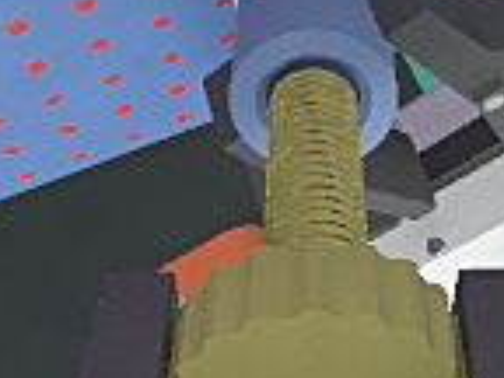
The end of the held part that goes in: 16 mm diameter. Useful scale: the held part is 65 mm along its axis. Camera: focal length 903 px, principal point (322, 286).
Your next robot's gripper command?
It's lined up and straight, so push it straight in.
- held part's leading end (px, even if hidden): (313, 104)
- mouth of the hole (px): (313, 104)
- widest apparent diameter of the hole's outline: 94 px
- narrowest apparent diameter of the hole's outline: 77 px
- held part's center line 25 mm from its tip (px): (314, 199)
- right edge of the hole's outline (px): (360, 103)
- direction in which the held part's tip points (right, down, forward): [-0.02, -0.74, 0.68]
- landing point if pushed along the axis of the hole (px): (313, 103)
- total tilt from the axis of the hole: 0 degrees
